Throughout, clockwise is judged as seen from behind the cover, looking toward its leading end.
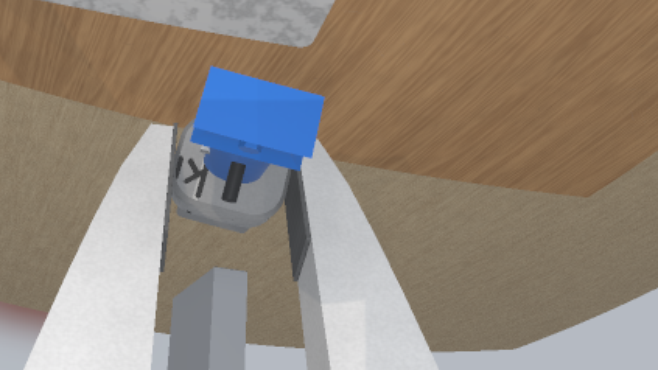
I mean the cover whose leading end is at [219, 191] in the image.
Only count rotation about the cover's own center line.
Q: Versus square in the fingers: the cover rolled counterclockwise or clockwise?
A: Clockwise
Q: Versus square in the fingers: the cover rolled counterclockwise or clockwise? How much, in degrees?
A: Clockwise, 11 degrees
